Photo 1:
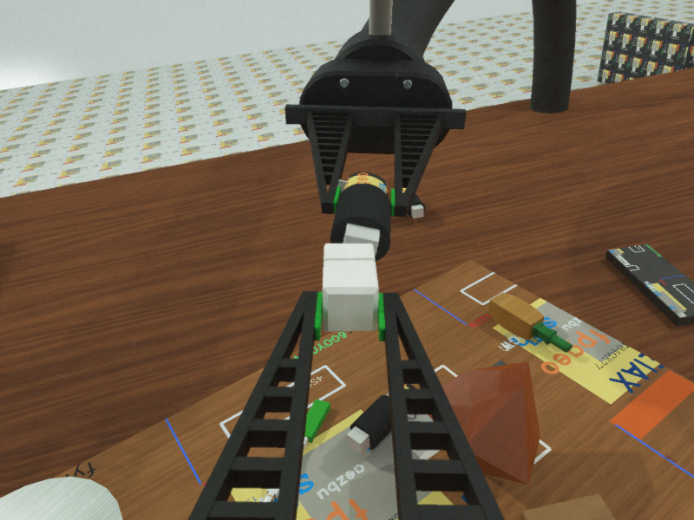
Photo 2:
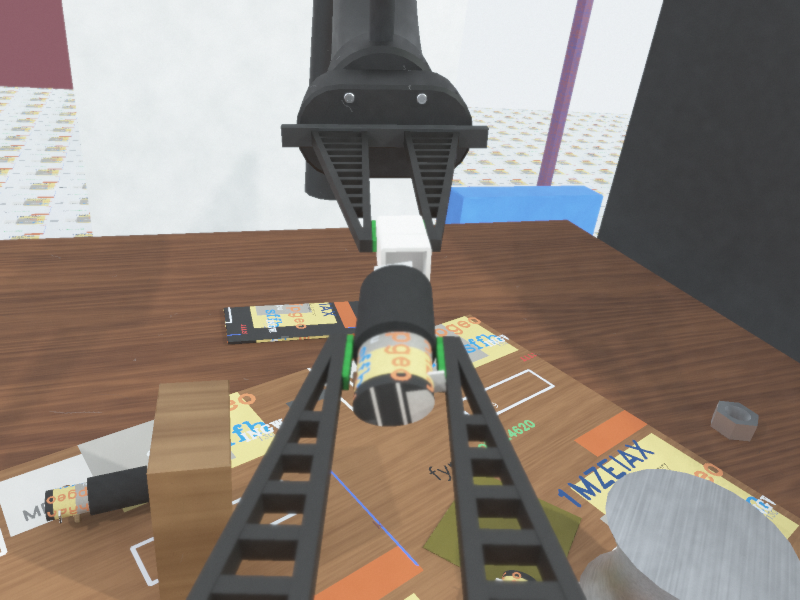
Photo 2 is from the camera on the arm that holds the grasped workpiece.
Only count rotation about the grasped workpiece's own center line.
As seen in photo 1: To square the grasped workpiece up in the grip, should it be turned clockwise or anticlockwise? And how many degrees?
Anticlockwise, 10 deg

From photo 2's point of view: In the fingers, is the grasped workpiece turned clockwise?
No

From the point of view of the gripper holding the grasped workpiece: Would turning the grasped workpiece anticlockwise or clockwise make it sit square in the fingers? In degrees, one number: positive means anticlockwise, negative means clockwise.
-10
